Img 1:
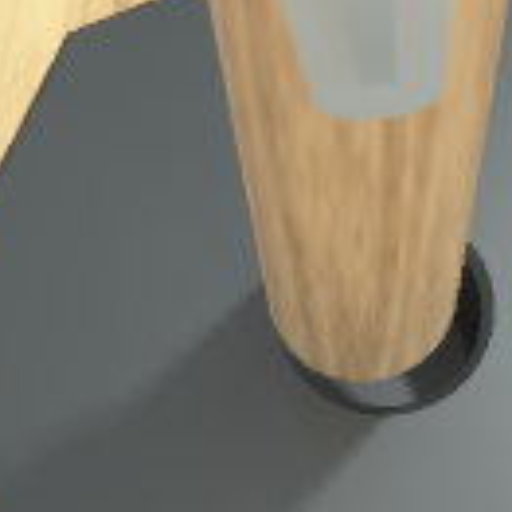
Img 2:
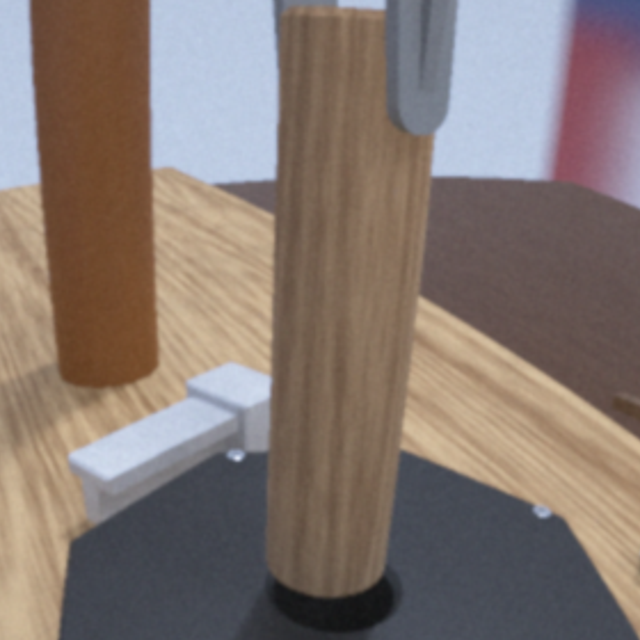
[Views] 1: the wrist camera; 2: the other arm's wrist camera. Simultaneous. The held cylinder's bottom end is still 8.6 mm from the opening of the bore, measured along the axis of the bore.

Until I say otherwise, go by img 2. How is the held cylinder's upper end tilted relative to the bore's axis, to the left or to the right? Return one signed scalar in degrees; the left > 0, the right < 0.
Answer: 0
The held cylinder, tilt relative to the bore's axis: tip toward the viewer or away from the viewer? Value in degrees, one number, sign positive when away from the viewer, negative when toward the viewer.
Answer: 0
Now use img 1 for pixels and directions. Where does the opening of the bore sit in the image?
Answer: [384, 306]
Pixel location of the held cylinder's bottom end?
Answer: [362, 292]
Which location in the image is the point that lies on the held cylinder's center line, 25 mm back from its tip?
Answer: [361, 237]
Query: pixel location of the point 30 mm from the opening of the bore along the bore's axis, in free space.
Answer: [386, 243]
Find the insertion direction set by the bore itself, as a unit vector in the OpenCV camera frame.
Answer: [-0.01, 0.43, 0.90]
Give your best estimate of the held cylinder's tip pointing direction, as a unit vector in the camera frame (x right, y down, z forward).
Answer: [-0.01, 0.43, 0.90]
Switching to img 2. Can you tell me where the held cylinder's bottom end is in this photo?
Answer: [325, 564]
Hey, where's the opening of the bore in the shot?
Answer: [334, 585]
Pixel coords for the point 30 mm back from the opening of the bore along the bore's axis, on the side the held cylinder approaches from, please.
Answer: [343, 487]
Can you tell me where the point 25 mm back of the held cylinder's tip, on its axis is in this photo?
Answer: [331, 478]
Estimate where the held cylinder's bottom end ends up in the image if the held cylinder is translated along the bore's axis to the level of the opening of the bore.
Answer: [322, 590]
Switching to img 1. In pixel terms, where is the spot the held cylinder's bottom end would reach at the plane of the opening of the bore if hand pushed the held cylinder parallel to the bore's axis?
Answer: [362, 308]
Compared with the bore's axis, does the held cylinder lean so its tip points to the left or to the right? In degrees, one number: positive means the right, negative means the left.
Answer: 0
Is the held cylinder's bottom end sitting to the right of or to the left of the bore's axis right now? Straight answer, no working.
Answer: left
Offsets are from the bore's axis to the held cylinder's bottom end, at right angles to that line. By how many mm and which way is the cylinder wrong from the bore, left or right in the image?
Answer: 3.6 mm left
